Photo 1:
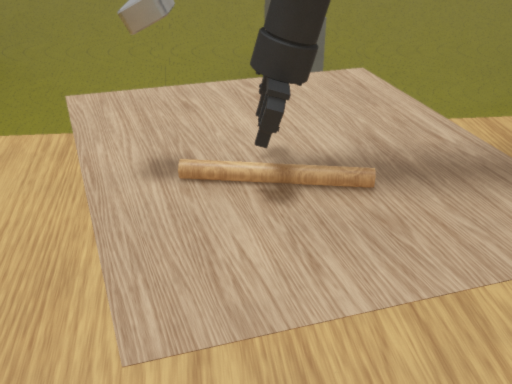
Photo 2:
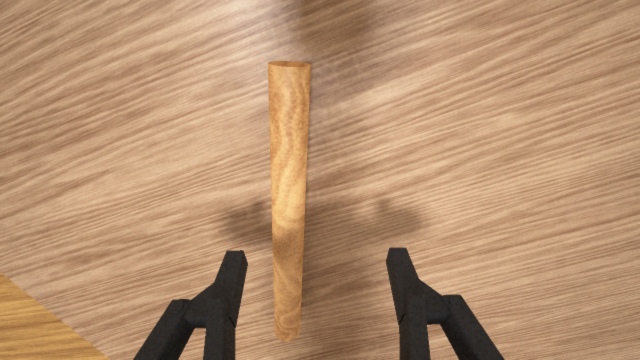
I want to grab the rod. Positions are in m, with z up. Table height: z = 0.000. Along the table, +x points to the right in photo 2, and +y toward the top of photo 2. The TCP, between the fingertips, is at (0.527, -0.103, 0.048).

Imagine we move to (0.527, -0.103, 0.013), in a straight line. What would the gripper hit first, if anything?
Nothing

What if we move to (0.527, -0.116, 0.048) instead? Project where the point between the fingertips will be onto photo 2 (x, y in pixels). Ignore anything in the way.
(316, 275)

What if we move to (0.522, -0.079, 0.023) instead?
(306, 184)
